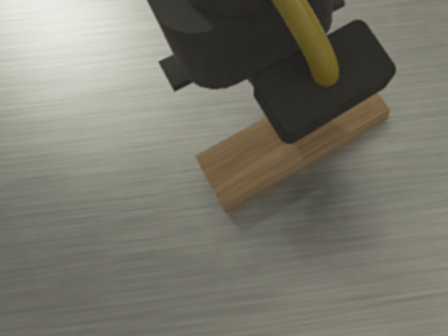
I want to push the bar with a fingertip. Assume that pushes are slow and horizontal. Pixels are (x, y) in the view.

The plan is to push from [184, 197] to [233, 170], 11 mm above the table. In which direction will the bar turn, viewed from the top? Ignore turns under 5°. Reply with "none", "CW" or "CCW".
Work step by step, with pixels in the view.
In the view, it goes mostly right.
The center of mass is at [295, 136].
The push's line passes through the center of mass.
Pushing right, through the center of mass, slides it with almost no turn.
Answer: none
